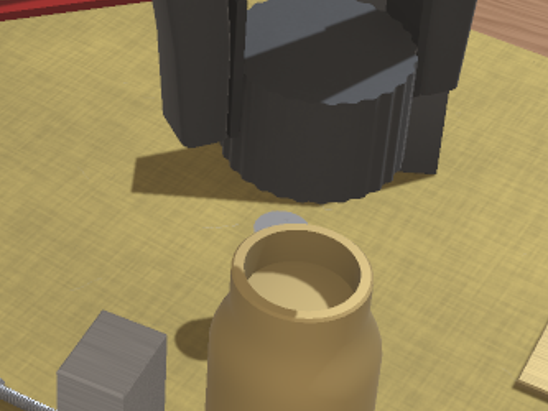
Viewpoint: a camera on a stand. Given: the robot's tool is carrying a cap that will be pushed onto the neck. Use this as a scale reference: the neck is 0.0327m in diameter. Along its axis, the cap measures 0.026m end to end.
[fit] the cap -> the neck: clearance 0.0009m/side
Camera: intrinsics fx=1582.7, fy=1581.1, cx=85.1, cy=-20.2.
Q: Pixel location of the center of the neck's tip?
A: [302, 269]
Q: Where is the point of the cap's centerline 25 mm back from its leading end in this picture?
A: [320, 49]
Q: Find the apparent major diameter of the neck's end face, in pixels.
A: 137 px
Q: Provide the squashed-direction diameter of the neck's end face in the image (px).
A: 94 px
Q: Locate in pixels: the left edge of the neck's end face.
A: [234, 261]
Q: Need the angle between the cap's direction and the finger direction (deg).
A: 1°
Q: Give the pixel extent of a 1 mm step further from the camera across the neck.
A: 3.0
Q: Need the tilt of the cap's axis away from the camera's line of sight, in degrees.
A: 51°
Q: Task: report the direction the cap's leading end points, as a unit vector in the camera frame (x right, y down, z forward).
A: [0.00, 0.84, 0.55]
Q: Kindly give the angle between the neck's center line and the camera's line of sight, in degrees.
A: 47°
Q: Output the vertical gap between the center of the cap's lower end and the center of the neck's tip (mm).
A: 37 mm
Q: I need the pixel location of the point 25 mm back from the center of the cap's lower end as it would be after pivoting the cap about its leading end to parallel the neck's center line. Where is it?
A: [320, 49]
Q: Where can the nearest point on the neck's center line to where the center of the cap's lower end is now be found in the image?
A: [314, 144]
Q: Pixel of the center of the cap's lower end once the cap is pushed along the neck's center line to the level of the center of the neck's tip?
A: [299, 267]
